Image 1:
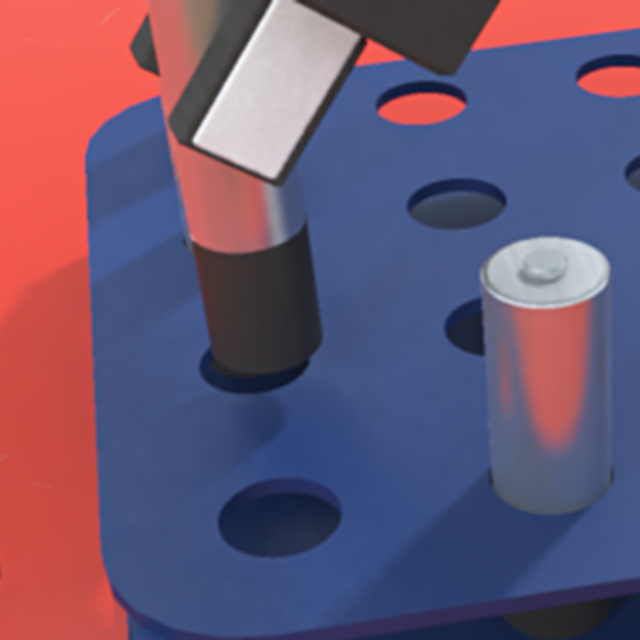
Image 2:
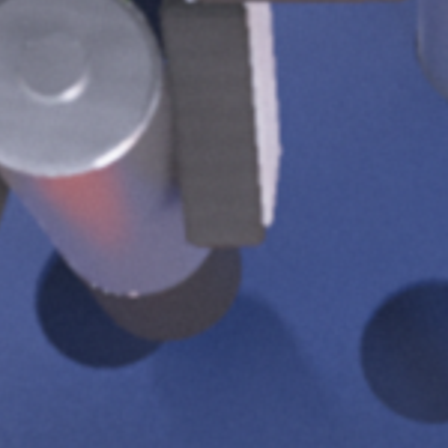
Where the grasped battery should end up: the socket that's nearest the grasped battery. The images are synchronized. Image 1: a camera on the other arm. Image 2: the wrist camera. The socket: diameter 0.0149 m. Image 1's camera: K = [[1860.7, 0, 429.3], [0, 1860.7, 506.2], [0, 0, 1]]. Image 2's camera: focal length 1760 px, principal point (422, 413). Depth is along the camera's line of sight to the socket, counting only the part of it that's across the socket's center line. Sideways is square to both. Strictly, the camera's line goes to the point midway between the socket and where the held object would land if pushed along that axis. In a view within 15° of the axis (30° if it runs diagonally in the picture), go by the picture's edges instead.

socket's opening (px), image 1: (254, 361)
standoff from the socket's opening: 7.1 mm

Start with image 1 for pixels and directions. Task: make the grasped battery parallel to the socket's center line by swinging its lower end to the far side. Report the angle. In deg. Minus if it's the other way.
0
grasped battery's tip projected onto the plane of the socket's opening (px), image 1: (274, 388)
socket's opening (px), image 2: (108, 296)
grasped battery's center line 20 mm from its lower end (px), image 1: (245, 206)
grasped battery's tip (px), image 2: (168, 269)
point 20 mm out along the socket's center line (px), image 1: (235, 230)
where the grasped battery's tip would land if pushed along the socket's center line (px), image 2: (179, 289)
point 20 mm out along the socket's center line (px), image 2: (68, 236)

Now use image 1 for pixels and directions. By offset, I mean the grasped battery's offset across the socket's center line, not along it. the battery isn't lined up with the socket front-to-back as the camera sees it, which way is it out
forward, toward the camera

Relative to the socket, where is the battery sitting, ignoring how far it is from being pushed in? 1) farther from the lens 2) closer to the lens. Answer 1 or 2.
2
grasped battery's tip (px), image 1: (267, 343)
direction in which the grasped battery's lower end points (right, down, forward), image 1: [0.08, 0.77, 0.63]

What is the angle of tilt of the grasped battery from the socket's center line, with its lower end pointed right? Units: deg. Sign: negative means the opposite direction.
1
